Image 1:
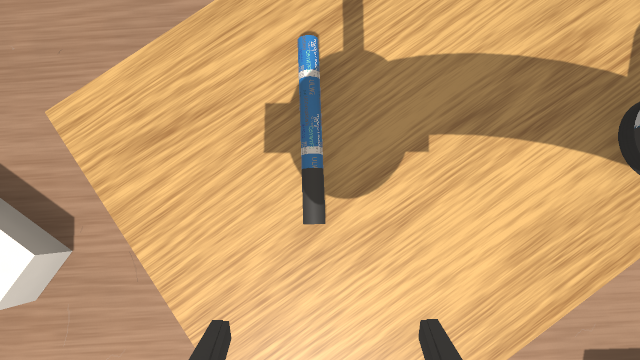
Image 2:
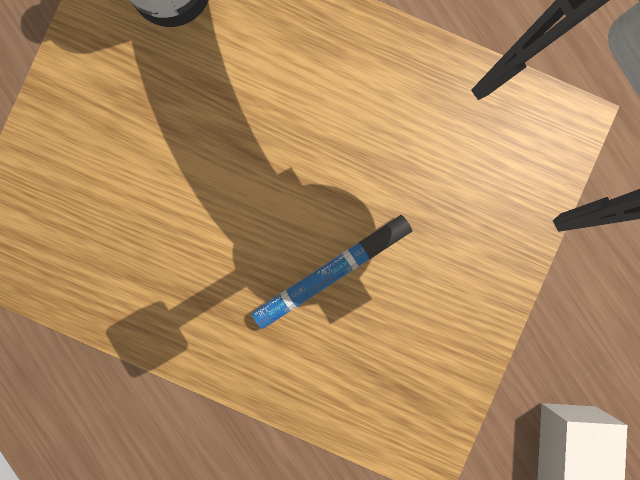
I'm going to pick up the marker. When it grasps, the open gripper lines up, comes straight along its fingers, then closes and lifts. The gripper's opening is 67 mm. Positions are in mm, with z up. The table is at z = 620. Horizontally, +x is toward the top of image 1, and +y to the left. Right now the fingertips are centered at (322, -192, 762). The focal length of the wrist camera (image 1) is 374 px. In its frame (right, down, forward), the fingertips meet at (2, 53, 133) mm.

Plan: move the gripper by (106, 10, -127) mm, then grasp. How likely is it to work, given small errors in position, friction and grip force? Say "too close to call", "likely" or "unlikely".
too close to call

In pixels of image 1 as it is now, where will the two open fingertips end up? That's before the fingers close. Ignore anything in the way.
(264, 127) and (356, 127)

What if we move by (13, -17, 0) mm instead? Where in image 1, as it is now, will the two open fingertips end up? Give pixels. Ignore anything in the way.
(277, 293) and (464, 292)

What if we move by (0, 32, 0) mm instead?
(140, 328) and (328, 328)
